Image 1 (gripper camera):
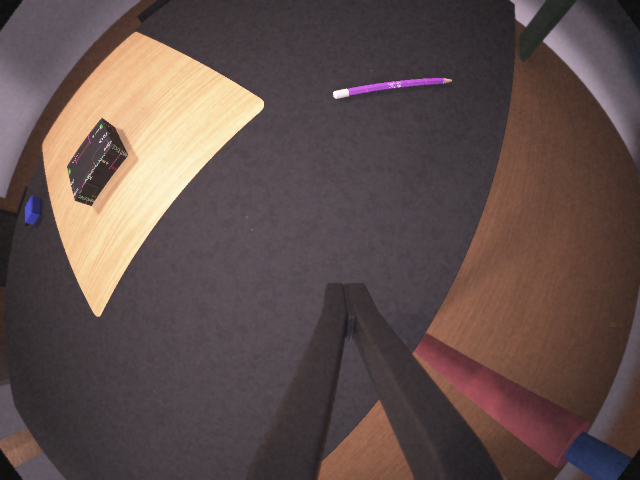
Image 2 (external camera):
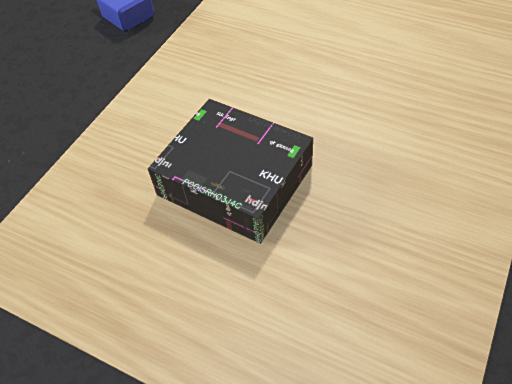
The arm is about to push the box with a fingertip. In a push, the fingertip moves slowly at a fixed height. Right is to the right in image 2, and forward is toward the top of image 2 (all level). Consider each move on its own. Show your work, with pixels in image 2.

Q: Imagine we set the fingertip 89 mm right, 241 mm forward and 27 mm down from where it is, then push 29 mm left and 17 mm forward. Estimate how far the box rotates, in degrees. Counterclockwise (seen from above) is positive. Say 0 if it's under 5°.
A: Center of mass: (233, 167)
Path: (318, 198) to (262, 175)
The line of the push goes through the center of mass.
That leaves almost no lever to turn it.
Answer: 0

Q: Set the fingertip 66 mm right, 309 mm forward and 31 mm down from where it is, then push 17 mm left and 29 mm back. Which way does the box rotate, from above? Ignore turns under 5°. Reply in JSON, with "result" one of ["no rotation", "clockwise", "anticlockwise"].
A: Center of mass: (233, 167)
Path: (273, 114) to (245, 151)
The line of the push goes through the center of mass.
That leaves almost no lever to turn it.
Answer: {"result": "no rotation"}

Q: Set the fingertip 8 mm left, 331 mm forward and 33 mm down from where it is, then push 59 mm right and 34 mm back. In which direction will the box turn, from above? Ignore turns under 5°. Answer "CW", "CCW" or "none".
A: Center of mass: (233, 167)
Path: (157, 97) to (248, 132)
Looking along the push, its line passes 28 mm left of the center of mass.
Pushing on the left turns it clockwise.
Answer: CW
